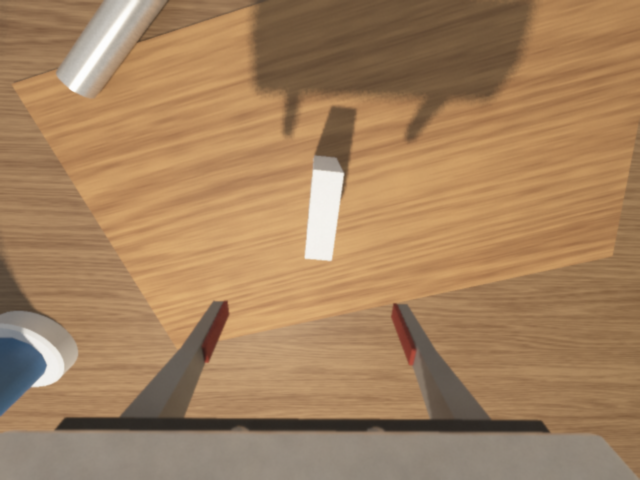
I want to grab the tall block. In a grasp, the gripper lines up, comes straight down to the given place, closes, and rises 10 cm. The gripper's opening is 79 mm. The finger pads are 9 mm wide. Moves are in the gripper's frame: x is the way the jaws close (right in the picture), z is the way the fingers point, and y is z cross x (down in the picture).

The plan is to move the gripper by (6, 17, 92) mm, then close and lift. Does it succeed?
No.

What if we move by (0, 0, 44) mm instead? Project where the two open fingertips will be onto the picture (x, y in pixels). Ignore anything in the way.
(248, 262) and (374, 265)

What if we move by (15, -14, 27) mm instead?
(267, 256) and (409, 259)

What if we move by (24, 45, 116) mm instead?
(295, 268) and (380, 269)

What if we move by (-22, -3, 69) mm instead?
(224, 240) and (336, 243)

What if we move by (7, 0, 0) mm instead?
(244, 307) and (406, 310)

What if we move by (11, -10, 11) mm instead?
(254, 277) and (409, 280)

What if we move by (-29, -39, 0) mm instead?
(151, 230) and (338, 234)

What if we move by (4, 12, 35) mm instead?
(253, 288) and (381, 290)
